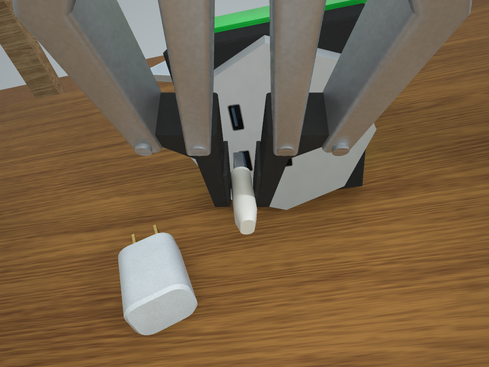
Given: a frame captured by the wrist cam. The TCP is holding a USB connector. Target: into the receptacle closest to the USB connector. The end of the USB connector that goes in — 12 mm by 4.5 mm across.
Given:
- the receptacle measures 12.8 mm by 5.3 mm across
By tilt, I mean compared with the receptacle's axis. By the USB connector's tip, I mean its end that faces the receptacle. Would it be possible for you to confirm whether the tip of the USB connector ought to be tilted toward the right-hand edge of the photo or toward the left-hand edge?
It ought to be tilted toward the right-hand edge.
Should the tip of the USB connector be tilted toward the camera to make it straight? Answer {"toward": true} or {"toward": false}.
{"toward": false}
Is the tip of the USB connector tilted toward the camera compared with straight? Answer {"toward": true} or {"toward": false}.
{"toward": true}
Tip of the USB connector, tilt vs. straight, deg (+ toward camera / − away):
8°
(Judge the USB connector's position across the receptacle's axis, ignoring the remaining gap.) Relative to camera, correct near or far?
Far
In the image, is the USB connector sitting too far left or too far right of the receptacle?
Left
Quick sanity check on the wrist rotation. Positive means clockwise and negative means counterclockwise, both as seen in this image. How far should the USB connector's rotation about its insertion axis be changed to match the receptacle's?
-11°
